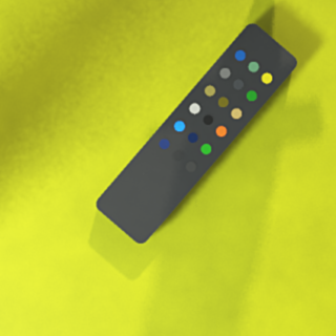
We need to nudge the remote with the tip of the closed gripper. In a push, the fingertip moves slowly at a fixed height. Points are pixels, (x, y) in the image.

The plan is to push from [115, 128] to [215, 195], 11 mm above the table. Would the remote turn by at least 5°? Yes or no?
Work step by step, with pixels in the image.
In the image, it goes mostly right.
The center of mass is at [196, 134].
The push's line passes below the center of mass.
Pushing right, below the center of mass, turns it counterclockwise.
Answer: Yes
